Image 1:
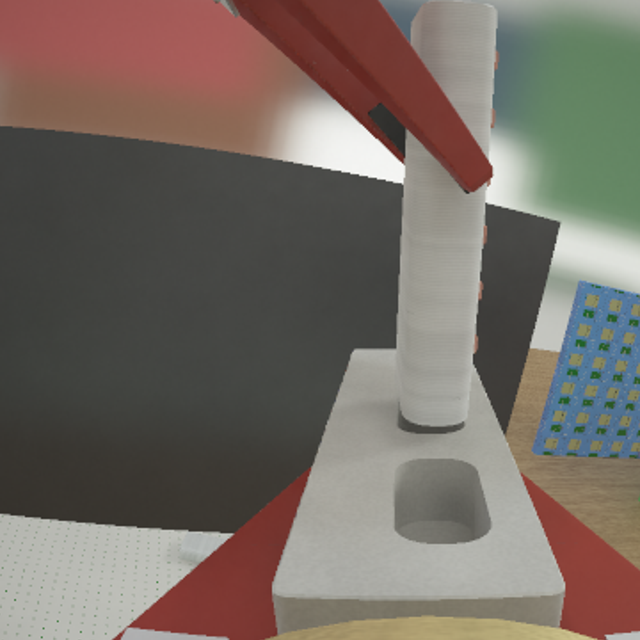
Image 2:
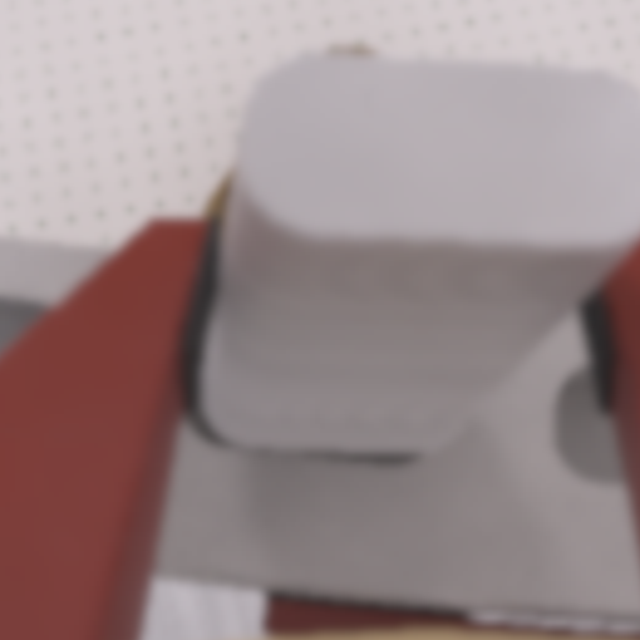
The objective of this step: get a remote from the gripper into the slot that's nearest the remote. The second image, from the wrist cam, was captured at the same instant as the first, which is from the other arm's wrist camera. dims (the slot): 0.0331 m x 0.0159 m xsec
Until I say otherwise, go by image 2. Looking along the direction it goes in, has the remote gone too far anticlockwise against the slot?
Yes
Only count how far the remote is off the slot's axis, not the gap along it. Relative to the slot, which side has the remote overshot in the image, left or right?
Right
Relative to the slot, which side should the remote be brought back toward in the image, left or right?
Left
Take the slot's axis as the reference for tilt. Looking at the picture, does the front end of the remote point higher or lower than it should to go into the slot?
lower
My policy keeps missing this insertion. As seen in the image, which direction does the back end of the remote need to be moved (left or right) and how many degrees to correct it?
Left, 7 degrees
